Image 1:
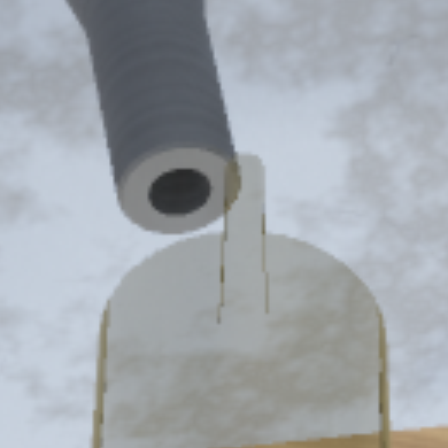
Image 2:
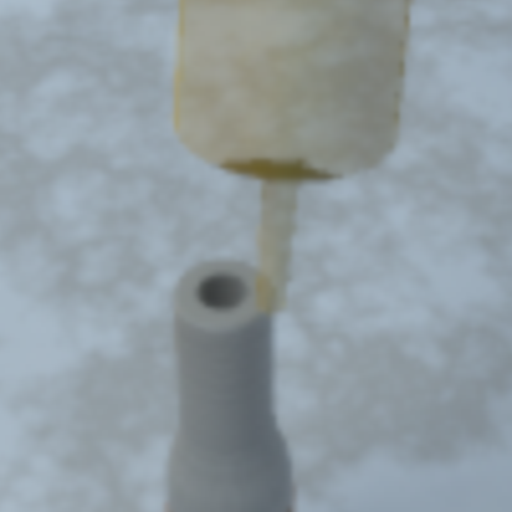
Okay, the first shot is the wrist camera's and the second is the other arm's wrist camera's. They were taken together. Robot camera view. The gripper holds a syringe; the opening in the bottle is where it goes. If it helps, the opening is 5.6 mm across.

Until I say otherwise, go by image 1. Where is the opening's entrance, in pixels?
(179, 192)
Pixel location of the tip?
(244, 168)
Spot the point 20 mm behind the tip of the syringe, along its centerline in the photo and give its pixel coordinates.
(243, 333)
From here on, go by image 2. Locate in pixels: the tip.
(270, 305)
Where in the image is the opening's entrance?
(222, 291)
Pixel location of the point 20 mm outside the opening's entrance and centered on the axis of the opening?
(217, 150)
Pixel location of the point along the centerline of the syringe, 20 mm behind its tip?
(283, 139)
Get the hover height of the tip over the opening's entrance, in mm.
2.0
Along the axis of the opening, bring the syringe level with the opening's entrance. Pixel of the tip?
(270, 318)
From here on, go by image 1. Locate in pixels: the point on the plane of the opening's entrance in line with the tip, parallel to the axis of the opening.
(240, 150)
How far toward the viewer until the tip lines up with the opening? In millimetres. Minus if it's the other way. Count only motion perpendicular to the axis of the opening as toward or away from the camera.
-3.1
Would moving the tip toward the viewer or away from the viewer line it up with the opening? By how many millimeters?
3.1 mm away
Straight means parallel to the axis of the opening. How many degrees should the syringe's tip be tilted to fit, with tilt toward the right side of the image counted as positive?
-9°
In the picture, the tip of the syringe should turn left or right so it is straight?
left
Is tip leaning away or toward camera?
away
